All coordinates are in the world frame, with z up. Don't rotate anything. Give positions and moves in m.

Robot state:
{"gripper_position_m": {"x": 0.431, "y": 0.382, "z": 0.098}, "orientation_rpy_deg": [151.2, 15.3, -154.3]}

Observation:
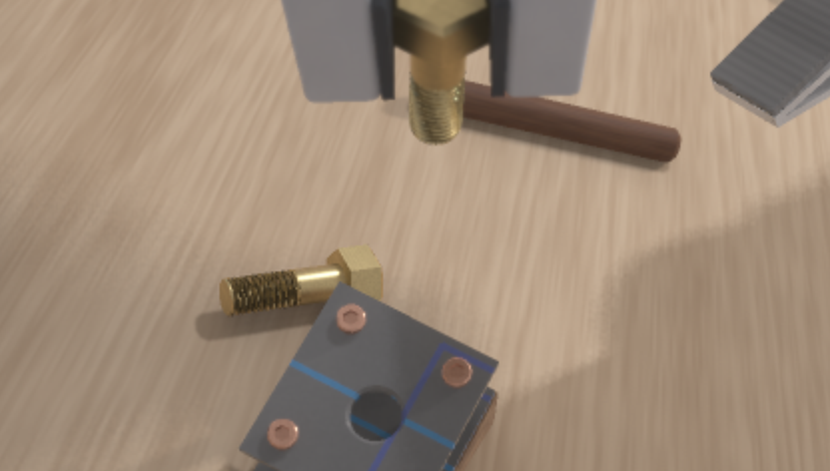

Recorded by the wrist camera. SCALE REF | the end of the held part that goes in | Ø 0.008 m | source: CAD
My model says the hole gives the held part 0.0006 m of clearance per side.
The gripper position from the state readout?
{"x": 0.431, "y": 0.382, "z": 0.098}
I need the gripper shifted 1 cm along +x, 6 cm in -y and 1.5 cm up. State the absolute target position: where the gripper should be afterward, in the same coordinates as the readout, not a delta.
{"x": 0.441, "y": 0.322, "z": 0.113}
